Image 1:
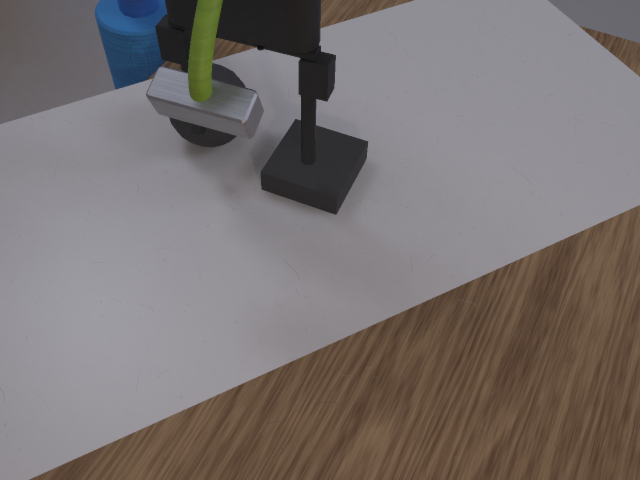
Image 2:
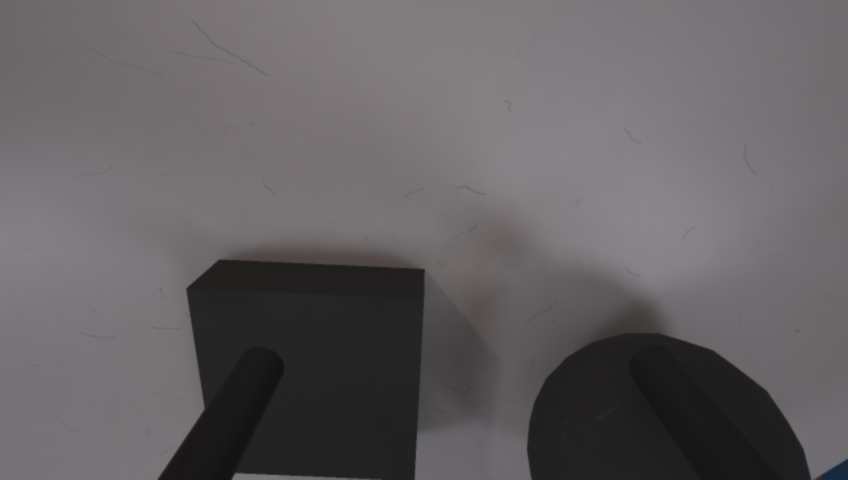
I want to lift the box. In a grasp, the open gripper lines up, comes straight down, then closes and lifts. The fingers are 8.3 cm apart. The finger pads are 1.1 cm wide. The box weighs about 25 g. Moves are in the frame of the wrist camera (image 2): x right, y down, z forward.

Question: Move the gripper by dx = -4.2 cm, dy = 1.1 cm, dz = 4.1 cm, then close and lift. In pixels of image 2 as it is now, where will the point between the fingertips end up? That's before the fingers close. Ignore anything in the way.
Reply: (322, 360)

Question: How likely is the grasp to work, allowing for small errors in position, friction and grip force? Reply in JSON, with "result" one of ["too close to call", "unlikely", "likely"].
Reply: {"result": "likely"}
